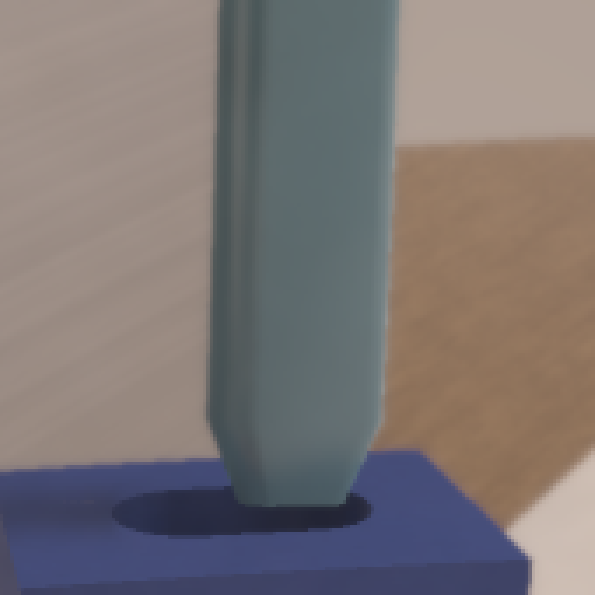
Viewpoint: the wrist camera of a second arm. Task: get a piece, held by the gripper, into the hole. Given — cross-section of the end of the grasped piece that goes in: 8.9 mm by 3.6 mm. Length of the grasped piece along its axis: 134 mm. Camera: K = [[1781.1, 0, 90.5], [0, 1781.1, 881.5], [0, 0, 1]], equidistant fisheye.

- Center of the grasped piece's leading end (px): (291,502)
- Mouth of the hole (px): (243,509)
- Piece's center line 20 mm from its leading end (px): (308,82)
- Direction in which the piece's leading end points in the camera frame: [-0.02, 0.93, 0.36]

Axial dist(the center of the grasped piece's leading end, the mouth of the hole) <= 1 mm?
Yes
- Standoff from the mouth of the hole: 0.0005 m
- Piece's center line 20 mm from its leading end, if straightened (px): (294,81)
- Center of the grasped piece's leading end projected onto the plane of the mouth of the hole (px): (291,512)
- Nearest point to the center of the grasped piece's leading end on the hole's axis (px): (243,499)

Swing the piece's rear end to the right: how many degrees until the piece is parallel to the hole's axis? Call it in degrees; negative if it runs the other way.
-1.9

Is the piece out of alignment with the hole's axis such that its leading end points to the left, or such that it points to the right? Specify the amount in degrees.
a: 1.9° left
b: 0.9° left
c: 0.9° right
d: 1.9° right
a

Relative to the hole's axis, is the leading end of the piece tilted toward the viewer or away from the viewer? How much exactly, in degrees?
Toward, 9.4°

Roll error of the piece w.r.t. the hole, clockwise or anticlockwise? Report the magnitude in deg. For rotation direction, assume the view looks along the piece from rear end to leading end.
Anticlockwise, 13.4°
